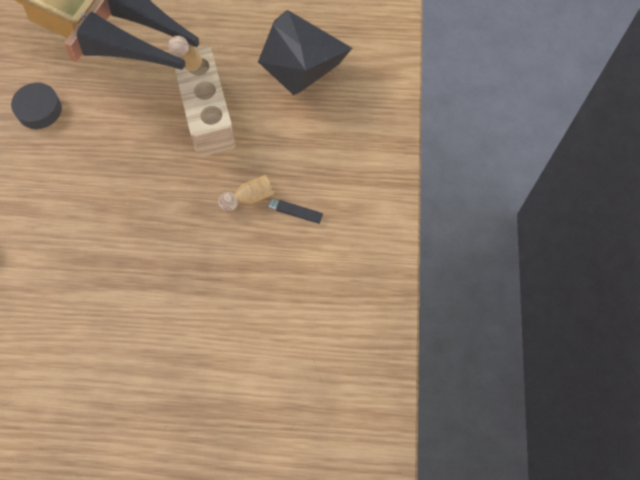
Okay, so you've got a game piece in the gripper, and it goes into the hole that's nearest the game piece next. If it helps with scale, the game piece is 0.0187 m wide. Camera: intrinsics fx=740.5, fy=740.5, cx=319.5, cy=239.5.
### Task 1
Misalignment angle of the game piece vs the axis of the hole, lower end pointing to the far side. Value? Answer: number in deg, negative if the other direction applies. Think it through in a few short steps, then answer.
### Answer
Lower end at (191, 60)
30 mm back along its center line: (181, 49)
If it were straight, that would be at (186, 38)
The difference has a component of 8.4 px to the near side
At about 0.97 px/mm, that's 8.4 / 0.97 = 8.7 mm
Its tail end leans asin(8.7 / 30) = 17° that way, so its lower end points to the far side
Answer: 17

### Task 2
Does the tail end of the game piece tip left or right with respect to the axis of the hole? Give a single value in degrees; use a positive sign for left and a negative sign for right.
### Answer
12

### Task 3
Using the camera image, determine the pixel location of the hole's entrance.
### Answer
(198, 66)

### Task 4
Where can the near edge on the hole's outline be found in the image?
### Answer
(200, 75)

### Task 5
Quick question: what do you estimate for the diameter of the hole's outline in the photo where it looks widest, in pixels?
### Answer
22

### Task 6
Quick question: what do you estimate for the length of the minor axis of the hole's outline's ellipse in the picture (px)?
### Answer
18

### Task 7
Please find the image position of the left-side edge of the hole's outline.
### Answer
(188, 68)

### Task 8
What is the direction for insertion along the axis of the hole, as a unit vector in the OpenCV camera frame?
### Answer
[0.00, 0.38, 0.92]

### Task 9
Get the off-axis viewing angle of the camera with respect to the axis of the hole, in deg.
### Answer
37

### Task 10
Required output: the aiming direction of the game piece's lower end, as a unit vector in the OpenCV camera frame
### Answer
[0.12, 0.06, 0.99]

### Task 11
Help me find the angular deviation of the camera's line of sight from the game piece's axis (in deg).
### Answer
23

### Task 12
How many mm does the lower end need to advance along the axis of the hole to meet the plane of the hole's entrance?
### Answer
9.4 mm

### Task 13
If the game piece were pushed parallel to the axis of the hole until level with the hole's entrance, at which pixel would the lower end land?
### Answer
(193, 66)
